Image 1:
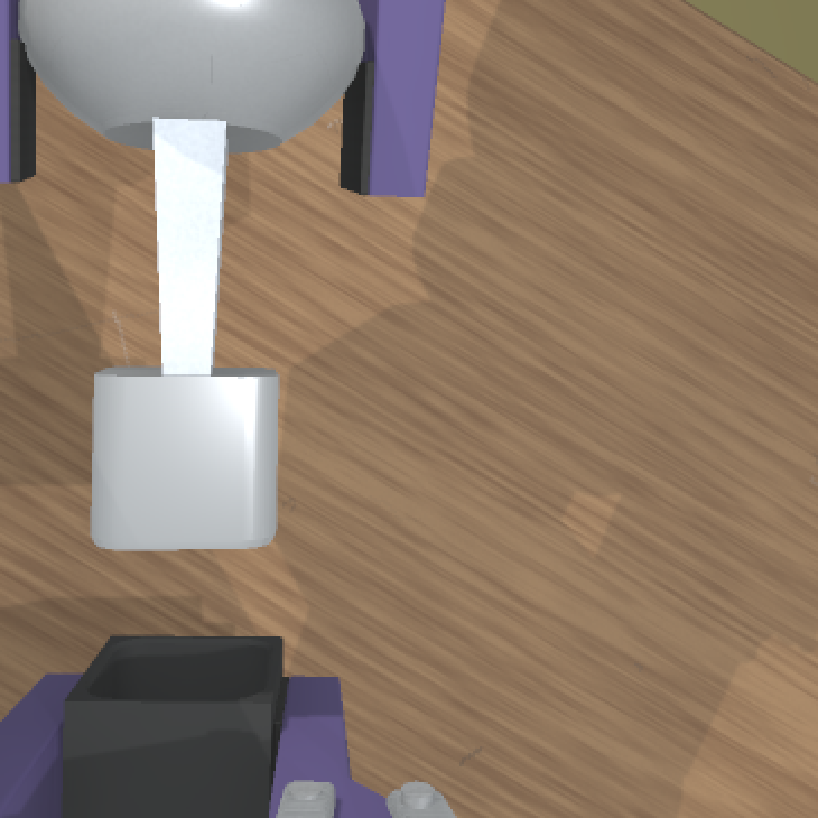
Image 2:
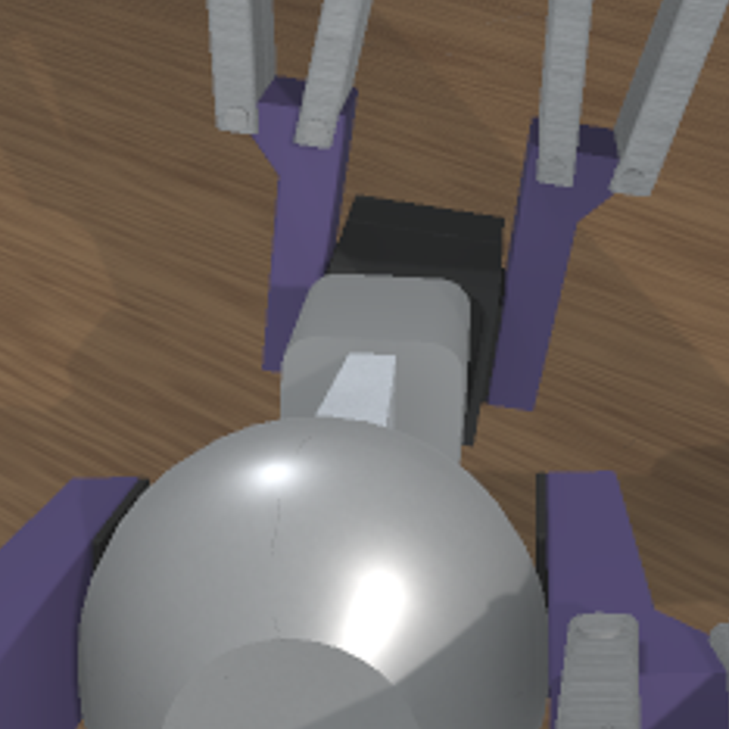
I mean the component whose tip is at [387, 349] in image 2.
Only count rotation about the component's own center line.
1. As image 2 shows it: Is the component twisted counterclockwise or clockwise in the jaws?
Clockwise

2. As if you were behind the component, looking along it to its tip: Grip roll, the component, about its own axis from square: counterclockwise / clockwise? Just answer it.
Clockwise

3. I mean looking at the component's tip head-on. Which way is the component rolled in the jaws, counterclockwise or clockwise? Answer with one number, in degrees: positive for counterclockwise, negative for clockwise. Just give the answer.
4

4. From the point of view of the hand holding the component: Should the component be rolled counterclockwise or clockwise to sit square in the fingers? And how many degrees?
Counterclockwise, 4°
